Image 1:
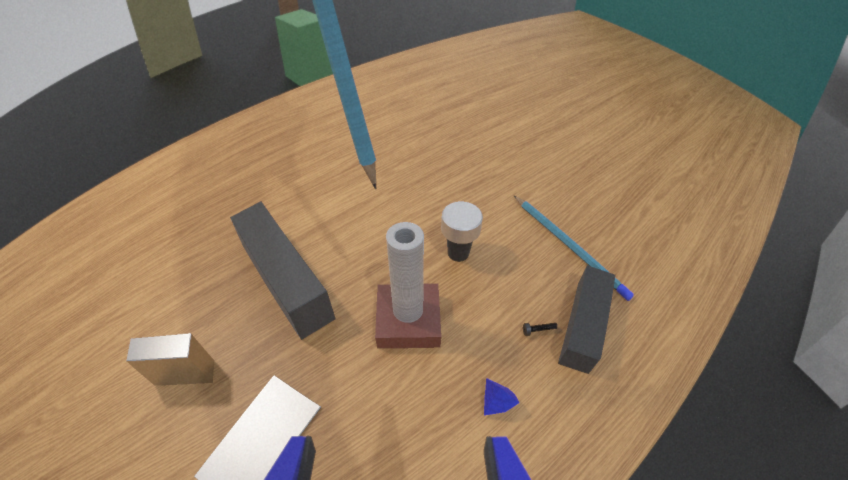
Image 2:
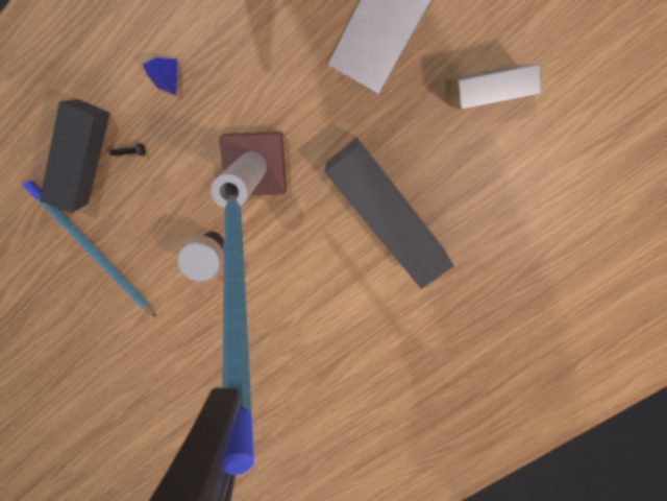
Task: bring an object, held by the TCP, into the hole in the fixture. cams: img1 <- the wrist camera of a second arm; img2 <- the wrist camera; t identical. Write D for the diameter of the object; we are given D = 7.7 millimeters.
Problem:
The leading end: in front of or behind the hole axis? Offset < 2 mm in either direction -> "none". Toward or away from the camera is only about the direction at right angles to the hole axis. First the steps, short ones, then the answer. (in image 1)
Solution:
Image 1: leading end at (375, 189), hole at (404, 235)
Image 2: leading end at (232, 194), hole at (228, 192)
Let g be the gap along the axis, d the offset away from image 1's camera, and s the offset to the right in image 1
s ≈ -12.9 mm
In image 1 it looks 21.7 mm out along the axis: 0.68 g + 0.73 d + 0.03 s = 21.7
In image 2 it looks 1.8 mm across the axis (right is positive): 0.77 d - 0.64 s = 1.8
Solving: g = 41.5 mm, d = -8.4 mm
So: in front
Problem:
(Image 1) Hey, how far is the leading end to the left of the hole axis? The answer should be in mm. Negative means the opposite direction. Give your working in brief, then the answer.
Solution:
Leading end at (375, 189), hole at (404, 235)
Gap along the axis ≈ 41.7 mm
Pushed straight in, it lands at (381, 248)
Its miss has a component of 23.9 px to the left
Scale that way ≈ 1.85 px/mm
Offset = 23.9 / 1.85 = 12.9 mm
So: 12.9
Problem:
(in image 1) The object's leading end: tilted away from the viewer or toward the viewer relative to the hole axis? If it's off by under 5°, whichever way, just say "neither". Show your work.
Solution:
If it were straight, the object would be seen about 49° from end-on
It's seen about 63° from end-on
Its back end leans 63 - 49 = 14° away from the viewer, so its leading end points toward the viewer
So: toward
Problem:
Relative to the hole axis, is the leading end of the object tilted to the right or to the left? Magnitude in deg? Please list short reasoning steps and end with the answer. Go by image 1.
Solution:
Leading end at (375, 189)
50 mm back along its center line: (346, 86)
If it were straight, that would be at (367, 92)
The difference has a component of 22.2 px to the left
At about 2.5 px/mm, that's 22.2 / 2.5 = 8.9 mm
Its back end leans asin(8.9 / 50) = 10° that way, so its leading end points to the right
So: right, 10°
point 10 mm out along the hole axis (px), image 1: (404, 222)
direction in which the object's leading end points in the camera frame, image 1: [0.20, 0.79, 0.58]
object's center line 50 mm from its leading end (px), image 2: (233, 249)
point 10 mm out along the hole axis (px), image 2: (224, 196)
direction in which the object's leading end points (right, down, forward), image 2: [-0.19, -0.54, 0.82]
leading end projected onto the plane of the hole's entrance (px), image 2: (248, 175)
